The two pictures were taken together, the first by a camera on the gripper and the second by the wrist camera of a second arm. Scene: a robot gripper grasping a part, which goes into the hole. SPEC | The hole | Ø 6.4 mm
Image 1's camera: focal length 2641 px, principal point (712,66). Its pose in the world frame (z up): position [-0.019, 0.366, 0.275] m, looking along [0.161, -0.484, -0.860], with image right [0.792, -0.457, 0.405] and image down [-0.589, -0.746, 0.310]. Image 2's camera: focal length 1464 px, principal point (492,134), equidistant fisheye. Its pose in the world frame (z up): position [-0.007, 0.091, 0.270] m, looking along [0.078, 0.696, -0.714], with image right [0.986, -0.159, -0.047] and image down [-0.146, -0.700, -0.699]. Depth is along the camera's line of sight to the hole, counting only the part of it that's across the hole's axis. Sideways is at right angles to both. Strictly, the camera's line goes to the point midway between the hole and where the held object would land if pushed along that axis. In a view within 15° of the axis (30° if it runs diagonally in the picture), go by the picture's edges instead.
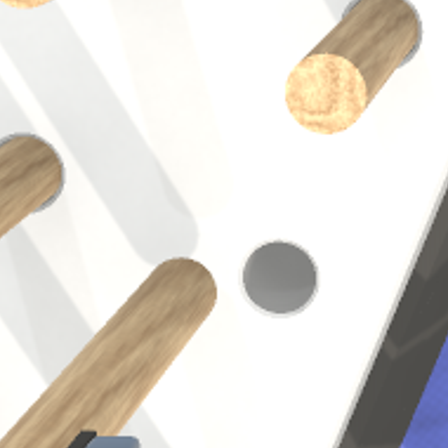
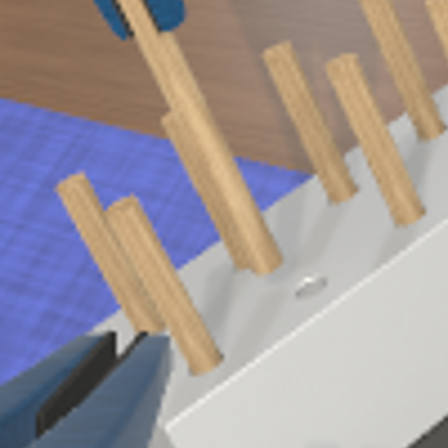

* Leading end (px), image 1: (181,291)
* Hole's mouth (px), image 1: (278,278)
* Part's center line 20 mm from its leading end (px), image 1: (130,353)
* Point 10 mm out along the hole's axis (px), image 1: (259,306)
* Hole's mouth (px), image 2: (310,286)
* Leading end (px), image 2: (268,266)
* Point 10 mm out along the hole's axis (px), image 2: (287,241)
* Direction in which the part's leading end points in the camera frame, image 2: [0.35, 0.85, 0.41]
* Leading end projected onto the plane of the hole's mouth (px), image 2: (279,287)
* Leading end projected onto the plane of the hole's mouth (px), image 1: (192,278)
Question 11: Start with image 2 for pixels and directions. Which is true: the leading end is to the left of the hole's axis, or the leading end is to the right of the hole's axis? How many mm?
5.1 mm left
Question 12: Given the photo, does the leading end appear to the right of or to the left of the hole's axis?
Left
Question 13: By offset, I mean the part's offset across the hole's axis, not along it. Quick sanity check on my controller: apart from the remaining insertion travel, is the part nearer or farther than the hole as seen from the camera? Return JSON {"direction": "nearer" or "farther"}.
{"direction": "farther"}
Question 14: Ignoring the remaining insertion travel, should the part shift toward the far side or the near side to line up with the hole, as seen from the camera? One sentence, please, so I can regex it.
It should shift toward the near side.
